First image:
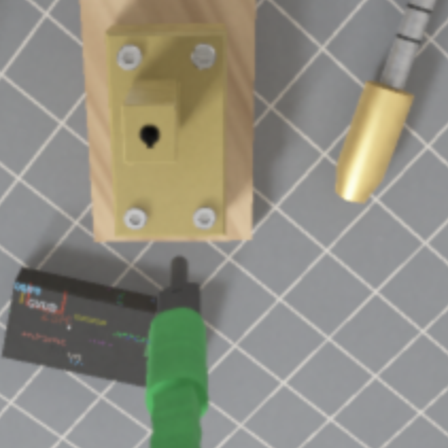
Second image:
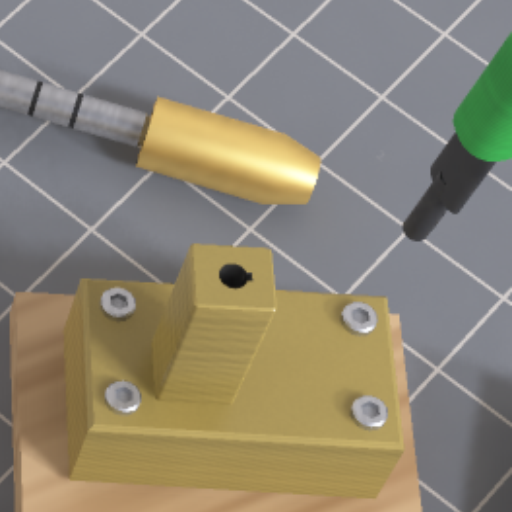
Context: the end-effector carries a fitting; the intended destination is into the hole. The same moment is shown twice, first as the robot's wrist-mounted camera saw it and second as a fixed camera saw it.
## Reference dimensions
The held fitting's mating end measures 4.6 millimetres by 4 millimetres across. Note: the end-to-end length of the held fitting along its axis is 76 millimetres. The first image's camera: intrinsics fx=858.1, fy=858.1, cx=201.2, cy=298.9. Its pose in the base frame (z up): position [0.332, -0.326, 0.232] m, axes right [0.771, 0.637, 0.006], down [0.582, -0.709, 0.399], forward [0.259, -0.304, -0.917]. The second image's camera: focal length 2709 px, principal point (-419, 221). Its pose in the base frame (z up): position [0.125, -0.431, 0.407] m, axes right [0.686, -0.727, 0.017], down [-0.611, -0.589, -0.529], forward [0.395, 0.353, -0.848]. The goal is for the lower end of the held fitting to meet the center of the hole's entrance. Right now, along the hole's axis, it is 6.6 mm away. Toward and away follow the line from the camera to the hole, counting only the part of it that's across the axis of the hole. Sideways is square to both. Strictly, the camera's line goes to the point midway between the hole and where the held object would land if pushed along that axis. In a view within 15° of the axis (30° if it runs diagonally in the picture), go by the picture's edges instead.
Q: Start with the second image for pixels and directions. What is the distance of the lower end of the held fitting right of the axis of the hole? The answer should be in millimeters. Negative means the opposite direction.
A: 21.0

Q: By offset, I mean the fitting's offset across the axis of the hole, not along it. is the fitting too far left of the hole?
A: no

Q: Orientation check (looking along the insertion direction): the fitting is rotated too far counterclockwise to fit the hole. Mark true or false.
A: True

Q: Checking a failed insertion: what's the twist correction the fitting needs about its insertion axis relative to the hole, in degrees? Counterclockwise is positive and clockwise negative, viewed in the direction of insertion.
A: -15°

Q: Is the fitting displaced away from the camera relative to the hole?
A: Yes

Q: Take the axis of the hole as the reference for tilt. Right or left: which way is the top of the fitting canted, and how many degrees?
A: Right, 5 degrees

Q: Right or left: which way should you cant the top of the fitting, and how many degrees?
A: Left, 5 degrees

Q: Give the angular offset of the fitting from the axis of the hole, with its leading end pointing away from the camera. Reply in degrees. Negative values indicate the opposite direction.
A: -3

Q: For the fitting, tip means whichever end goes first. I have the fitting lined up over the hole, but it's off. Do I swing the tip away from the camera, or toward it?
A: Away from the camera.
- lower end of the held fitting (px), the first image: (179, 264)
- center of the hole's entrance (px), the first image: (149, 134)
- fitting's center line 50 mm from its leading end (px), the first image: (177, 407)
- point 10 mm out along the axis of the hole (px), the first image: (147, 146)
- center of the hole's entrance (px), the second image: (233, 276)
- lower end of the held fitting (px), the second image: (414, 230)
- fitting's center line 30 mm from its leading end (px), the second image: (496, 118)
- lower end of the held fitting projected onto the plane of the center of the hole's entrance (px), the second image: (402, 253)
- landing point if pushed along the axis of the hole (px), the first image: (179, 253)

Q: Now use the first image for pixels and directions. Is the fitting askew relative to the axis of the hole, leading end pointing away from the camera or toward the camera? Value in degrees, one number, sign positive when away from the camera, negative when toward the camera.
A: -6
